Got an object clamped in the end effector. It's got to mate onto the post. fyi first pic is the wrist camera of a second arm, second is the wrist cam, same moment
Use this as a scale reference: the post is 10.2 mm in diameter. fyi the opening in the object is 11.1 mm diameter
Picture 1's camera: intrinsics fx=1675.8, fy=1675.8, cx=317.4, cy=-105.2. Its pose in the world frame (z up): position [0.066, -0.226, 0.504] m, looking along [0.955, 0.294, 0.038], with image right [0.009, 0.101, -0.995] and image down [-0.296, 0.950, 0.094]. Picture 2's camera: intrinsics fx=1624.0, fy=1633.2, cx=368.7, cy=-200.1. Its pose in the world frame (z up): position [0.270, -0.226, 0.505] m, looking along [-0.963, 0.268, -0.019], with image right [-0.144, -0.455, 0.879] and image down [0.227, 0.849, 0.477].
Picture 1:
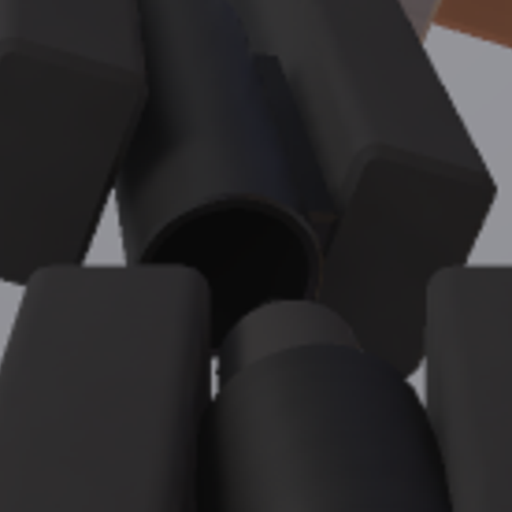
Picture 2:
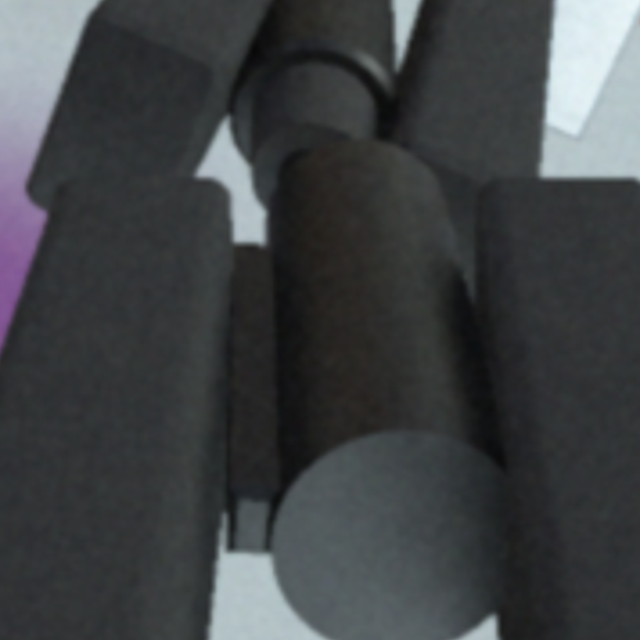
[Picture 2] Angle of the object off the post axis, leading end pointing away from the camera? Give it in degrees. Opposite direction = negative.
5
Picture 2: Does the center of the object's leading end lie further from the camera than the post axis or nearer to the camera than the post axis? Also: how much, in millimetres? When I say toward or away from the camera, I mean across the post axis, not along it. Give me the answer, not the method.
Nearer, 0.9 mm
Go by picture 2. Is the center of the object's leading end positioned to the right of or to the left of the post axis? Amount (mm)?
Right, 3.4 mm
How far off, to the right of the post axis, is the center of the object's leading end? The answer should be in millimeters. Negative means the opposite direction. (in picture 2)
3.4
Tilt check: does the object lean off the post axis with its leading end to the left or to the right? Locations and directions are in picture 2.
Left
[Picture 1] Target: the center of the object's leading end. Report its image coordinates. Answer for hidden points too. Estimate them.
(228, 279)
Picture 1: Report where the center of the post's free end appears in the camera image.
(275, 317)
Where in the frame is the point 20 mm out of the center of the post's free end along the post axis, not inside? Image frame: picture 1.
(240, 185)
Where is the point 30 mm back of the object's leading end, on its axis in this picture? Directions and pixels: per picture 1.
(176, 73)
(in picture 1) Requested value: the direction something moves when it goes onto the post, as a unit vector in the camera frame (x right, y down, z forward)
[0.16, 0.28, -0.95]
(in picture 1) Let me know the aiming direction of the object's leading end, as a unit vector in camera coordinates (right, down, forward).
[0.19, 0.36, -0.91]
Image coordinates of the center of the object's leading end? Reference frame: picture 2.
(356, 222)
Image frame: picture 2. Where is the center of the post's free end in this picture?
(308, 219)
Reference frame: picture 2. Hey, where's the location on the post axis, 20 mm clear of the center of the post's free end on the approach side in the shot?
(299, 400)
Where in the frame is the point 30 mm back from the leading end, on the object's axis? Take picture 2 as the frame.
(393, 494)
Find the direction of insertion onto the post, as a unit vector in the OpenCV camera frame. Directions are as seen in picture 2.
[-0.01, -0.31, 0.95]
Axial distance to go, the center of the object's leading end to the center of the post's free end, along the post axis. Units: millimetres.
1.9 mm
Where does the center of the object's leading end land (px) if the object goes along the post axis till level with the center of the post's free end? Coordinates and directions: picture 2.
(356, 208)
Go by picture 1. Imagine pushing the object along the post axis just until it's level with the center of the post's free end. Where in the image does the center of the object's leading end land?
(231, 293)
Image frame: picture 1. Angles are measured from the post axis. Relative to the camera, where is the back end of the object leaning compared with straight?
Toward the camera
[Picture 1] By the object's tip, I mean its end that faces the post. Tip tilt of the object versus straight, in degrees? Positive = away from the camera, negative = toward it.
+6°
